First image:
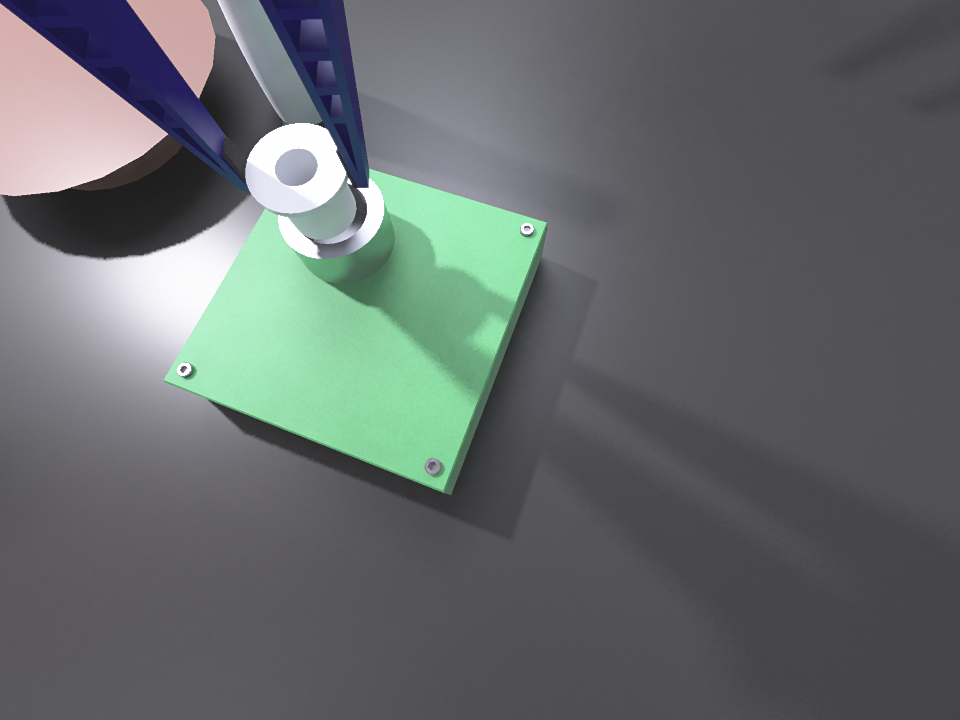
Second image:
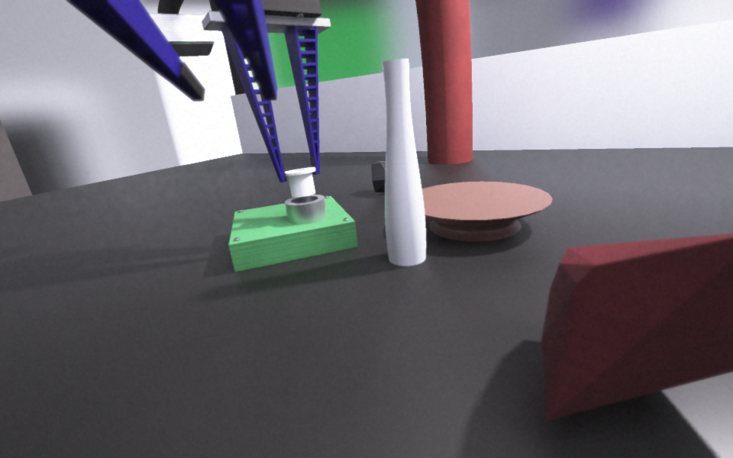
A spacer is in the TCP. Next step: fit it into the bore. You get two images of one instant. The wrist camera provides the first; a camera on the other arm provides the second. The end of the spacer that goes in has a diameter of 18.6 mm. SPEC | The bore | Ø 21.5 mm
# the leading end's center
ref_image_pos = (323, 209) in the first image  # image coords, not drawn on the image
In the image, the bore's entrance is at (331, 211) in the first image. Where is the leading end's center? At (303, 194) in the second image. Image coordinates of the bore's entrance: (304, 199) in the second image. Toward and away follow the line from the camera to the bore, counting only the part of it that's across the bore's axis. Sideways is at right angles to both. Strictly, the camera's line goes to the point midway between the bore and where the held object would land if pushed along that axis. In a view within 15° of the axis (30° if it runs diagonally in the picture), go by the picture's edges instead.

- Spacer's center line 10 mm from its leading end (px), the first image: (310, 189)
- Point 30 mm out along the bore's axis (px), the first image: (288, 134)
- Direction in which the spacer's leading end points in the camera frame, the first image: [0.03, 0.23, 0.97]
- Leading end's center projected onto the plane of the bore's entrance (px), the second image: (304, 198)
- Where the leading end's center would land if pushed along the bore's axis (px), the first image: (328, 217)
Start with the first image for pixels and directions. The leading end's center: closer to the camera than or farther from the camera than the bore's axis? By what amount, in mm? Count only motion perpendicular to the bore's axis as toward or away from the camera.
1.3 mm closer
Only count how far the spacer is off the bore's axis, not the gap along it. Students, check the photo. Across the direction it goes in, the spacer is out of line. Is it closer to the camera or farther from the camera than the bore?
Closer
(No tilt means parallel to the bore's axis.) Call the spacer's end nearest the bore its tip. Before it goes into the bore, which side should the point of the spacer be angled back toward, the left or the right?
It should be angled back toward the left.
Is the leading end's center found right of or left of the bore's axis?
Left
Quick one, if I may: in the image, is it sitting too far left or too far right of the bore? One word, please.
left
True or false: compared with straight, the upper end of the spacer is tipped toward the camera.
True
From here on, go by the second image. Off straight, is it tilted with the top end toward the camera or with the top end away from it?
Top away
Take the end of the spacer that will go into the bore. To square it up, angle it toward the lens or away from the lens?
Away from the lens
